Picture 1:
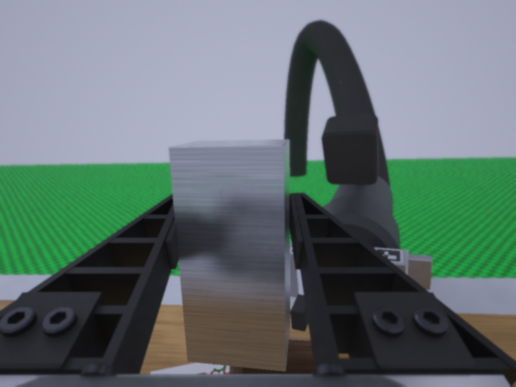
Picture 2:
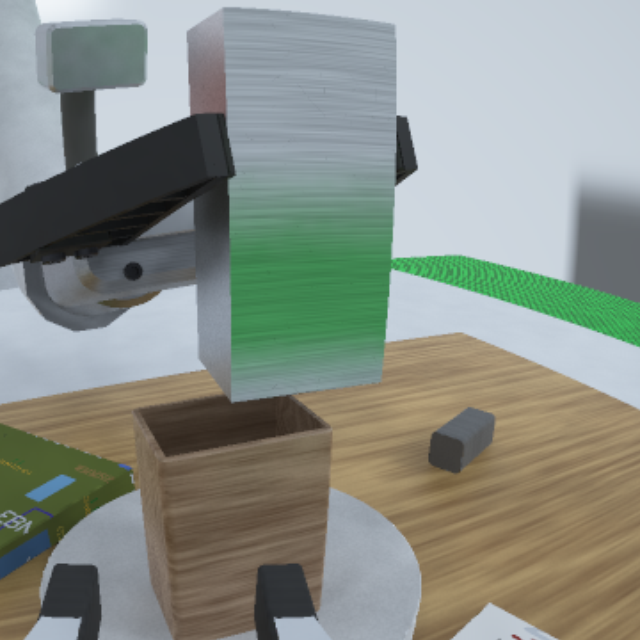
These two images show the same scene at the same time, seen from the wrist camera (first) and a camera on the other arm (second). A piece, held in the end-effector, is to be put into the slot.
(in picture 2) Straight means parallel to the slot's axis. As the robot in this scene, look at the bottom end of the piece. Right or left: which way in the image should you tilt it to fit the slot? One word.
right

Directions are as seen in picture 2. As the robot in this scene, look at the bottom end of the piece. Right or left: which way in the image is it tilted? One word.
left

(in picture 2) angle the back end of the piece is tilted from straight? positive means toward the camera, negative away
+3°

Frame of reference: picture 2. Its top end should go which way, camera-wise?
Away from the camera.

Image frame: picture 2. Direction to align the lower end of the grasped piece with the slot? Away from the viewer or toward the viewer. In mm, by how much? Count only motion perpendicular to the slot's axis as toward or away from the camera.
Toward, 5 mm

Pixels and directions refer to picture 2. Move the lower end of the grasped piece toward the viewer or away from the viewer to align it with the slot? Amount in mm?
Toward, 5 mm

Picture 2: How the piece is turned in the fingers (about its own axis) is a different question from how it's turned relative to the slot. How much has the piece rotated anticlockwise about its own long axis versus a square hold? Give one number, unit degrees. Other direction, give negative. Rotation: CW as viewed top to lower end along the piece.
-9

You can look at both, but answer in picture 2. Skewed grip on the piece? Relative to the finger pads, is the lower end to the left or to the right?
Left

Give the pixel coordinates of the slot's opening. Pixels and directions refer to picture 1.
(281, 364)

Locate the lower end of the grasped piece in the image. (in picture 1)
(242, 342)

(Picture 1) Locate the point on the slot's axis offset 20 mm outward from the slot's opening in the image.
(280, 316)

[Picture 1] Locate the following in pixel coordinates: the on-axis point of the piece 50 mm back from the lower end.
(237, 206)

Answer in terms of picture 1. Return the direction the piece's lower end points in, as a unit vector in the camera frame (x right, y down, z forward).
[0.03, 0.97, 0.22]

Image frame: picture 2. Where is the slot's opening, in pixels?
(228, 417)

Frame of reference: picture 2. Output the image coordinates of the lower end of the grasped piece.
(286, 370)

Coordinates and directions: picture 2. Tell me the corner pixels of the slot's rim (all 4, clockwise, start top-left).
(138, 409), (276, 387), (326, 427), (165, 457)

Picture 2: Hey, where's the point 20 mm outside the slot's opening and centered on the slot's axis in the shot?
(224, 324)

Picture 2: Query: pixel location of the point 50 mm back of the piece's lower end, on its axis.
(289, 126)

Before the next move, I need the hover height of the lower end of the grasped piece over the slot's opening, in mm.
8 mm

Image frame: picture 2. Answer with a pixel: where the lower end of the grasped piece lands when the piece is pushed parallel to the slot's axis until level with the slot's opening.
(286, 407)

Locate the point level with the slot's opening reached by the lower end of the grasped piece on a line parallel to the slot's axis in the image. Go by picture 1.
(243, 361)

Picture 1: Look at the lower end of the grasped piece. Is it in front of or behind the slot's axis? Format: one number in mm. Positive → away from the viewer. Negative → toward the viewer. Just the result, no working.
2

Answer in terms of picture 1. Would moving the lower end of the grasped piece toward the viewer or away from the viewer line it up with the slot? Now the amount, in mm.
Toward, 2 mm
